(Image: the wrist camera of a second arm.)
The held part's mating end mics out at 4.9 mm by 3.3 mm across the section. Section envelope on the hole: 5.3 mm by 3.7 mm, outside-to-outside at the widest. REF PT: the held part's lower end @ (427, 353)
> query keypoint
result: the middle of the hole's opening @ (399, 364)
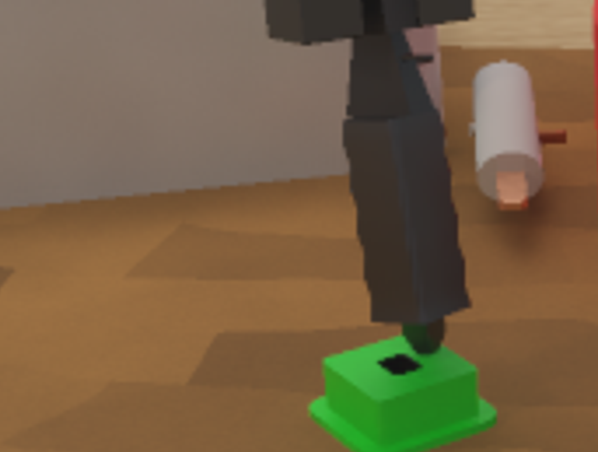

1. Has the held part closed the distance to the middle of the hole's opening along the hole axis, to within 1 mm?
Yes

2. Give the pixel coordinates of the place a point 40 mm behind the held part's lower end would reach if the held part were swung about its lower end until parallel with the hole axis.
(405, 37)

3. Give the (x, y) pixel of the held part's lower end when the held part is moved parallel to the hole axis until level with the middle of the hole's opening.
(427, 356)

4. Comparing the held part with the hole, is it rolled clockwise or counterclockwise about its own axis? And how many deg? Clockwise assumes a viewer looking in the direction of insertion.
Unclear from this view: probably between 18 degrees clockwise and 22 degrees counterclockwise. I'd look again from closer, or from another side.

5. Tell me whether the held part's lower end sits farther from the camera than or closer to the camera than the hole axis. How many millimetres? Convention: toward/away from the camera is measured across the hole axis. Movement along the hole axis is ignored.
Farther, 1.6 mm

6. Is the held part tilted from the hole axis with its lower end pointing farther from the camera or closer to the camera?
Closer

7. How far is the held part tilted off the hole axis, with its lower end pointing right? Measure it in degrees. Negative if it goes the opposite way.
5

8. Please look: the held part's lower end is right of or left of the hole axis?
Right
